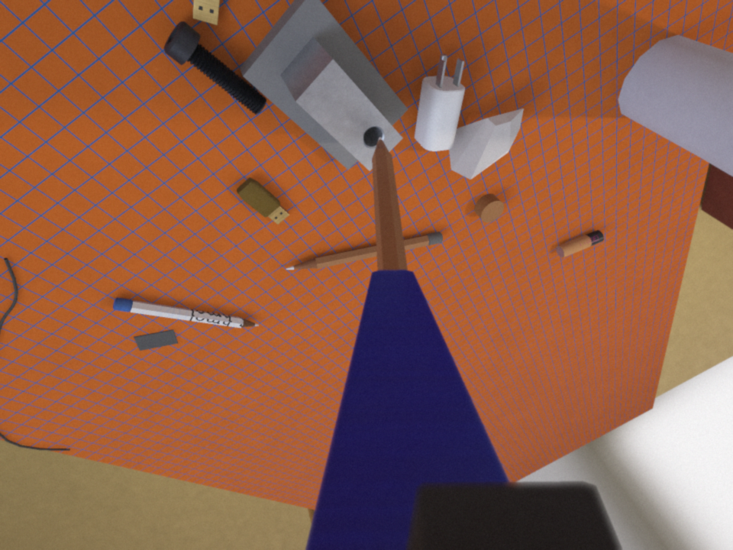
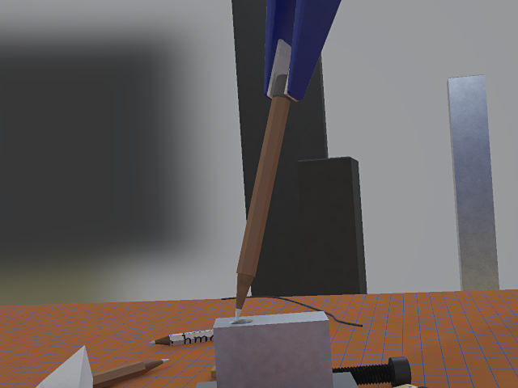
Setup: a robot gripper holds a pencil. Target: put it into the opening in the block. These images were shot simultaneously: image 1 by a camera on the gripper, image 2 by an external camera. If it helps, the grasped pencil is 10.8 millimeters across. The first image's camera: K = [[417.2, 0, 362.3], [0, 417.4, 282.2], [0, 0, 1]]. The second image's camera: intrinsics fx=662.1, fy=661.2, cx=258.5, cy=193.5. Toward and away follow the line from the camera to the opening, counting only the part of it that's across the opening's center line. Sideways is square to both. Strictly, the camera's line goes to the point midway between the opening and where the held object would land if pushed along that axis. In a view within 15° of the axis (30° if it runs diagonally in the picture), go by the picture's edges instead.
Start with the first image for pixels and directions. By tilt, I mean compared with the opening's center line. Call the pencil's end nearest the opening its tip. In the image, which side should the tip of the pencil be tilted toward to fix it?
Left
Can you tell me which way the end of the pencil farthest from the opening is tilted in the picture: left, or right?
Left
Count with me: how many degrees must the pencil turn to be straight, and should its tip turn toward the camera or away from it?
15 degrees, toward the camera.
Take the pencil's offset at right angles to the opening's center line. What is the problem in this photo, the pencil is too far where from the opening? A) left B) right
B
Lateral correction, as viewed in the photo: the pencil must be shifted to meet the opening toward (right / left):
Left
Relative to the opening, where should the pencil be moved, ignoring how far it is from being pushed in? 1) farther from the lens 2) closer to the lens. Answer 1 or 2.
2
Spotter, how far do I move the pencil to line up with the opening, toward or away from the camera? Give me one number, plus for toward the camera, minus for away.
+2.2 mm
